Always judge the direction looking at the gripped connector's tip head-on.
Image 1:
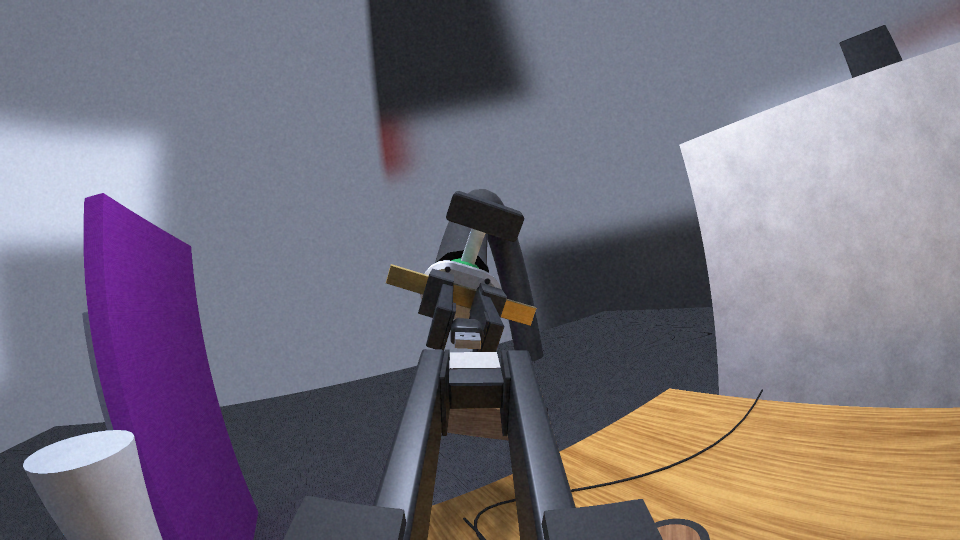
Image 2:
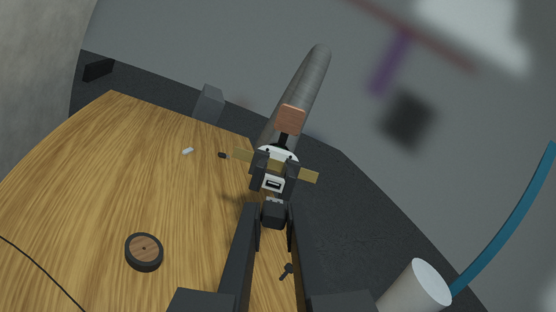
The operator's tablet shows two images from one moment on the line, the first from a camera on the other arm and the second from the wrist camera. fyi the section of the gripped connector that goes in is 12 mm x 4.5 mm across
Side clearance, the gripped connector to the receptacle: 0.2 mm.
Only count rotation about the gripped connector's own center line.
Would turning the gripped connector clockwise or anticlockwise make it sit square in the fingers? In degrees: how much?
clockwise, 13.5°
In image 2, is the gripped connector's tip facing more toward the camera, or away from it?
away
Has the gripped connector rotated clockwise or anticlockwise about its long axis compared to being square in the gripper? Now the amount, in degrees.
anticlockwise, 13.5°
